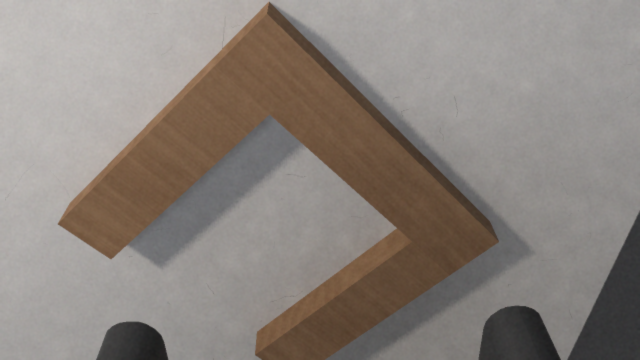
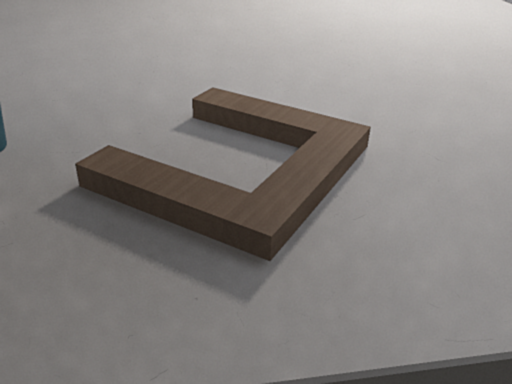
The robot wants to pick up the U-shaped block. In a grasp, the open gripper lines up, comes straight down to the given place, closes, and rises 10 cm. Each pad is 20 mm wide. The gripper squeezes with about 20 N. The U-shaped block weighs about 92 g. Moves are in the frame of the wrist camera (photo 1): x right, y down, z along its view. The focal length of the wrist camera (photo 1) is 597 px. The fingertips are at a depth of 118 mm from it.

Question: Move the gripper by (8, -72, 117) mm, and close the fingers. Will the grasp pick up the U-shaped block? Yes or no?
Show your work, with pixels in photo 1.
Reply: Open fingertips: (264, 82) and (419, 75)
Their height above the table: 6 mm
Way in: a finger hits the U-shaped block at (249, 71).
Answer: No

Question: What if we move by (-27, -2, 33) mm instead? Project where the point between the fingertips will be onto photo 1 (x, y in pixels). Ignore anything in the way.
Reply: (218, 299)

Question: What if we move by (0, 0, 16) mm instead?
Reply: (323, 325)
